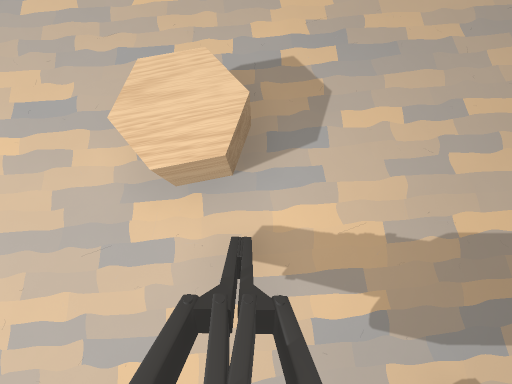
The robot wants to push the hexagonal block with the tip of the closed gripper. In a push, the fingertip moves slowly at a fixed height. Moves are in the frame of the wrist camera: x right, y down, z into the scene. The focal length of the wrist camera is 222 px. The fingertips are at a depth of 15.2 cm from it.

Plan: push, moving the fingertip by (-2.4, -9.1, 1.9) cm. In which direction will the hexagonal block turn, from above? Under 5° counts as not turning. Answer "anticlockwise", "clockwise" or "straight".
anticlockwise
